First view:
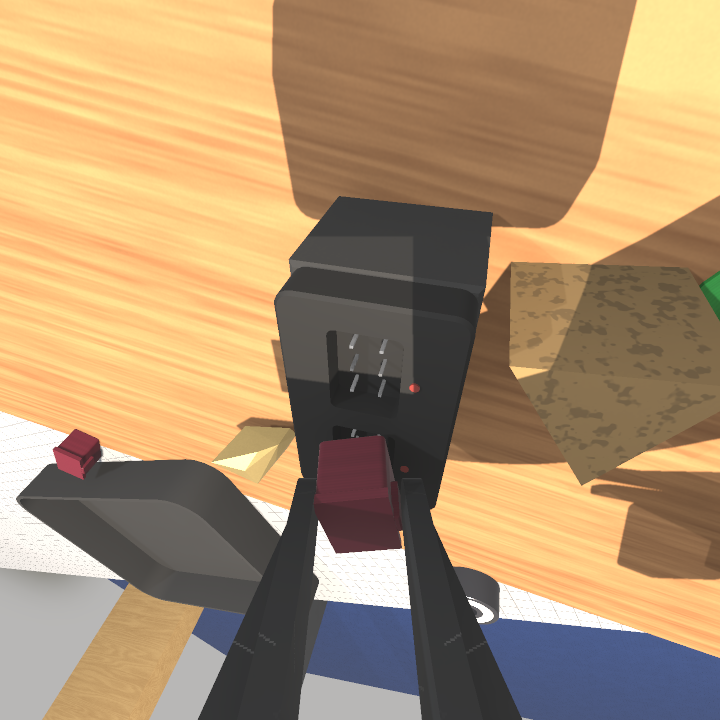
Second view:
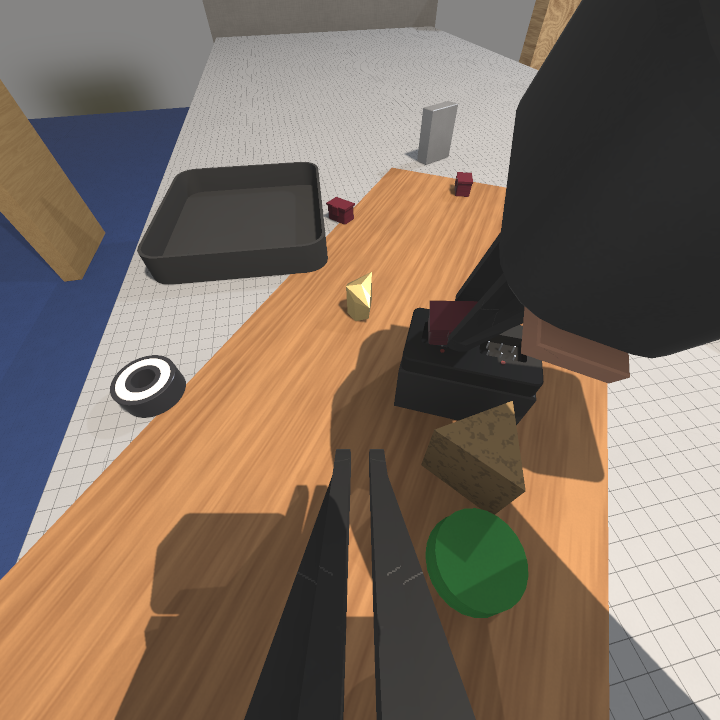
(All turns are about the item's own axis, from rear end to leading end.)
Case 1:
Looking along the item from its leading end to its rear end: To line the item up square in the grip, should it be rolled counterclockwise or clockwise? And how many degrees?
10.3° counterclockwise
